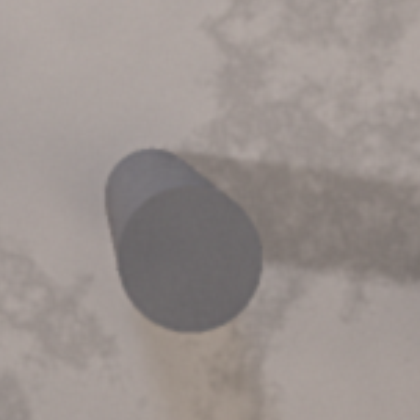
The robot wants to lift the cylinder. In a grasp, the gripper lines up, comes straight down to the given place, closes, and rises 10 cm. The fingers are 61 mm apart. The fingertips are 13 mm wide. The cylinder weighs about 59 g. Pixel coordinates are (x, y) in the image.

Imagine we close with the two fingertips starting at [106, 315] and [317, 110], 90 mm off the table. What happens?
It's held firmly, and lifts cleanly.
